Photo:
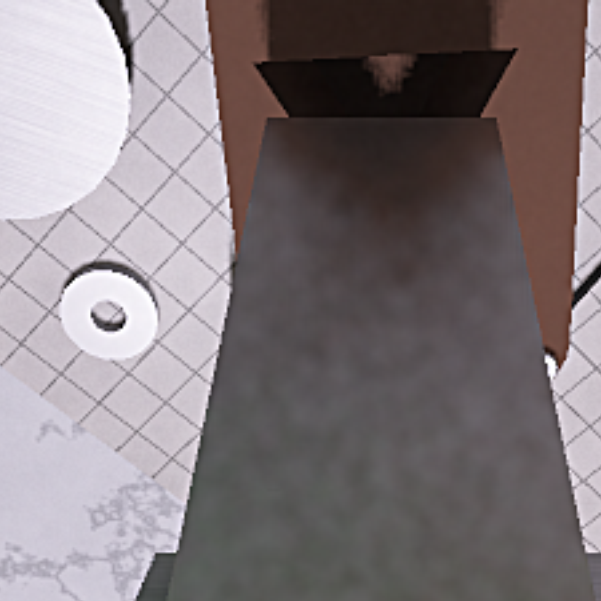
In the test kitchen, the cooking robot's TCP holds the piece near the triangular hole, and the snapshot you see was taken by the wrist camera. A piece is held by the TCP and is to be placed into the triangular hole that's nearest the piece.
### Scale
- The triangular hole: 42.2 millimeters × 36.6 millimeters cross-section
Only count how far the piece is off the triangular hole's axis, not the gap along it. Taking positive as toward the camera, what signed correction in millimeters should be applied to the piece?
+3.4 mm
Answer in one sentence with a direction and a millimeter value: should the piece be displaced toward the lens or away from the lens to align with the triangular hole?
It should be displaced 3.4 mm toward the lens.
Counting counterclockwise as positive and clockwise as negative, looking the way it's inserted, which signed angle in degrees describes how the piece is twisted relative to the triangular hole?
-2.5°
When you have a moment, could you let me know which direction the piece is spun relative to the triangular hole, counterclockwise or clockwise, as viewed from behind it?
Clockwise
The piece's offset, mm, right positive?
-1.6 mm
